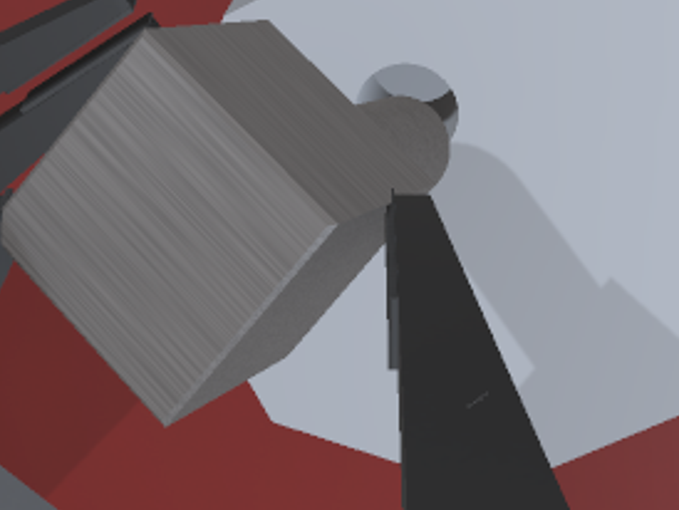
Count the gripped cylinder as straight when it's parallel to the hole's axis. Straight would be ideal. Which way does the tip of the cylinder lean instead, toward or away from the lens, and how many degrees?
Away from the lens, 12.4°
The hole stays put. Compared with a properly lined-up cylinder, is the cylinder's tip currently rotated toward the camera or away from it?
The tip is rotated 12.4° away from the camera.
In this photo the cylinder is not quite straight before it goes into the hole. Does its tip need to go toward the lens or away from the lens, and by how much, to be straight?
Toward the lens, 12.4°
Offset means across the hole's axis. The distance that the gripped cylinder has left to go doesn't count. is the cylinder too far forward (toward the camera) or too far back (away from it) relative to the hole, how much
too far back, 1 mm
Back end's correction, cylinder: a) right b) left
a
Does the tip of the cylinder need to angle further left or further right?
Further left
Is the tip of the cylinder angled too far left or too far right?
Too far right
